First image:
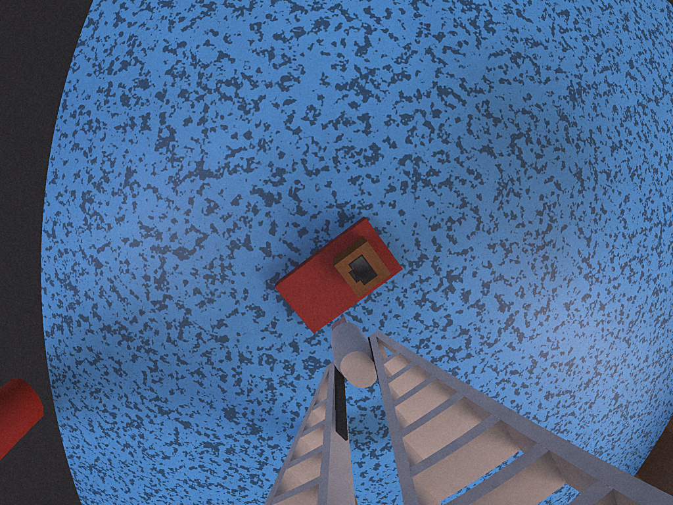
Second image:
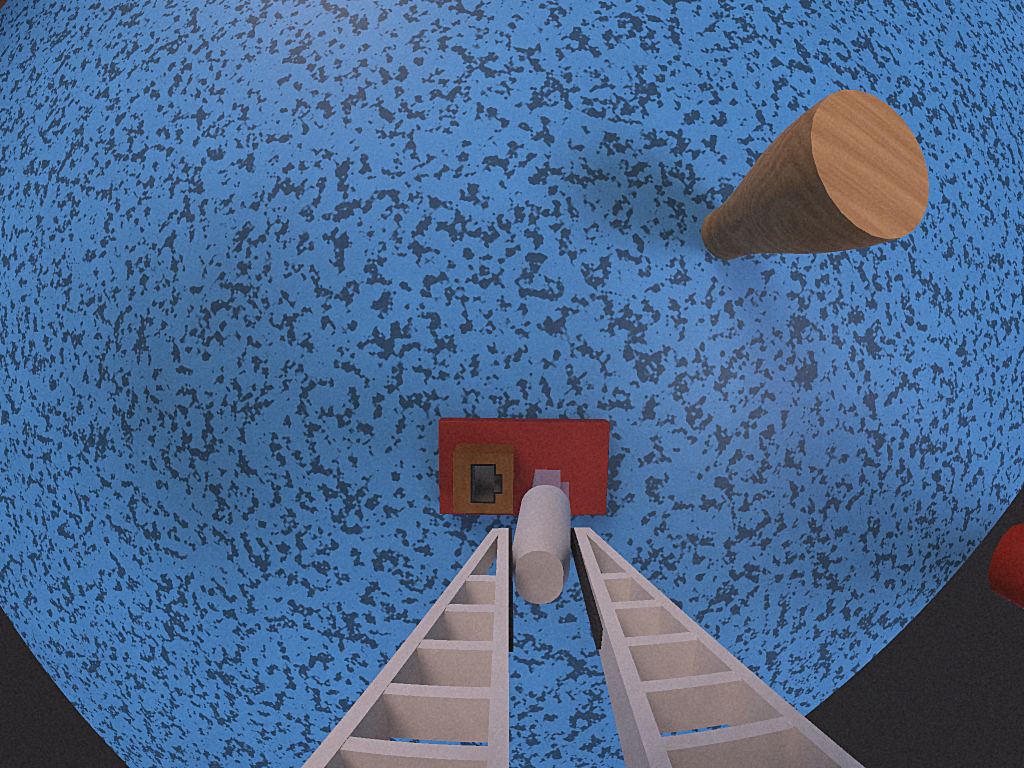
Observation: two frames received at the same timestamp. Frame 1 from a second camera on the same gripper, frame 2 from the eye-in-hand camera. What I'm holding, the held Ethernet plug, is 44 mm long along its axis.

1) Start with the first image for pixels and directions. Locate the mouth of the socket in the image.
(363, 269)
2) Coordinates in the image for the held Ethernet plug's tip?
(346, 331)
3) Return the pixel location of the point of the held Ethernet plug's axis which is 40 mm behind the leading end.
(357, 365)
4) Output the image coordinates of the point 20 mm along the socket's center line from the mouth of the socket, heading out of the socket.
(368, 281)
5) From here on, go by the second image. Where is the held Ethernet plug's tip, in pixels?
(547, 489)
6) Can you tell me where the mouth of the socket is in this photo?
(483, 483)
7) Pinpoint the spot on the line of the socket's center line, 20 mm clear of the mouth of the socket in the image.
(479, 501)
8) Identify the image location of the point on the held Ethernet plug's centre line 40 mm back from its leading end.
(540, 568)
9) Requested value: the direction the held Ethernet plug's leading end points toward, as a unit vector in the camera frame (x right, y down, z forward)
[0.10, -0.20, 0.97]
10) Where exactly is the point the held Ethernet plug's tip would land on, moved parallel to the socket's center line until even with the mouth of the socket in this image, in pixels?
(540, 462)
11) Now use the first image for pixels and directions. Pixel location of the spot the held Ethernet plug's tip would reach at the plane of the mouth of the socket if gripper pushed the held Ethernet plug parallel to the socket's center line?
(341, 303)
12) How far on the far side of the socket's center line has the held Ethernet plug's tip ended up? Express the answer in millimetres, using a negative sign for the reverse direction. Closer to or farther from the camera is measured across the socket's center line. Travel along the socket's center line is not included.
13.1
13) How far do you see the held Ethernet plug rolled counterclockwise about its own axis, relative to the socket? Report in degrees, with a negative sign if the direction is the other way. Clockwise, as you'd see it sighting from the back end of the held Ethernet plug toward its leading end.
1
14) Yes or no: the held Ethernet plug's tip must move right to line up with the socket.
Yes
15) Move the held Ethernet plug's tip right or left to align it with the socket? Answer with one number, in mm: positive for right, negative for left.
15.0
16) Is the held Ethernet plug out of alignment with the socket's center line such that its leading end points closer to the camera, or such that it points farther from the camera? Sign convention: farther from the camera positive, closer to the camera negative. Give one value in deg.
9
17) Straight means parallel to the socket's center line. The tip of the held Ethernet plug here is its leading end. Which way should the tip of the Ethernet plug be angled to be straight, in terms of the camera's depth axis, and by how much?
Toward the camera, 9°
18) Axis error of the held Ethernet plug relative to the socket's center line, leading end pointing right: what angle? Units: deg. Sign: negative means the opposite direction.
-3
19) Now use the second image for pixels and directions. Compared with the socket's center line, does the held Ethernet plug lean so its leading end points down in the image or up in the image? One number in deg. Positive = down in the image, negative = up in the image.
-7
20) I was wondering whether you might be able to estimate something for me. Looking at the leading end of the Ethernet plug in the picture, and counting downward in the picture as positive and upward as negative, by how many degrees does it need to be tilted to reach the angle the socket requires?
+7°
